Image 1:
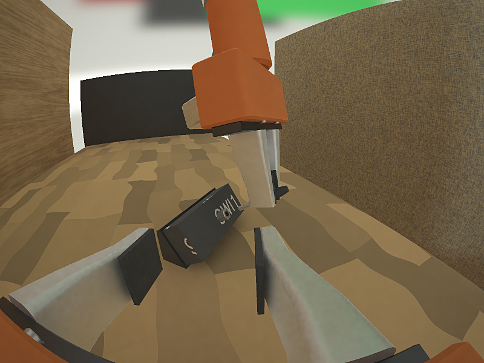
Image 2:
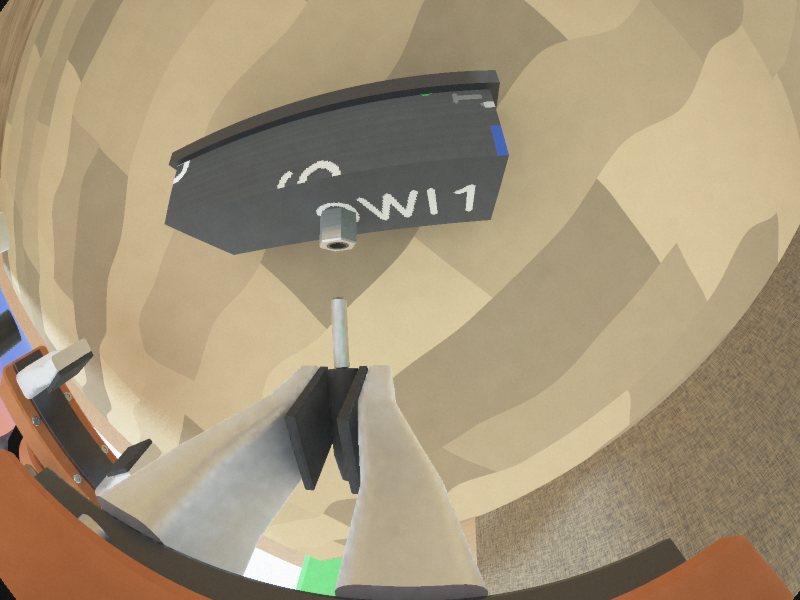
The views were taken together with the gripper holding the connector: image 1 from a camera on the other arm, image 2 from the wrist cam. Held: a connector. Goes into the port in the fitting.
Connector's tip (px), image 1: [239, 208]
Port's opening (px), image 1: [226, 213]
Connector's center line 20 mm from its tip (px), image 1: [258, 200]
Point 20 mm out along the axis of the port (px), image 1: [244, 206]
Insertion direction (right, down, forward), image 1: [-0.79, 0.39, 0.47]
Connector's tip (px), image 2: [338, 297]
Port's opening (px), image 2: [337, 245]
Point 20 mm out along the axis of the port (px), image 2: [339, 321]
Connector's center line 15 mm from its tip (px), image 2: [341, 357]
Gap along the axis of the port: 0.0140 m
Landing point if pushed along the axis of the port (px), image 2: [337, 245]
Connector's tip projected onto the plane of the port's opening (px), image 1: [226, 213]
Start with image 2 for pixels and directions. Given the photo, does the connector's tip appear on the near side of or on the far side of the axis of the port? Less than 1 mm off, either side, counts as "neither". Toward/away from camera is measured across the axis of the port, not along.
neither
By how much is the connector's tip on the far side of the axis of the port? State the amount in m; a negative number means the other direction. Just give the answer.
-0.0001
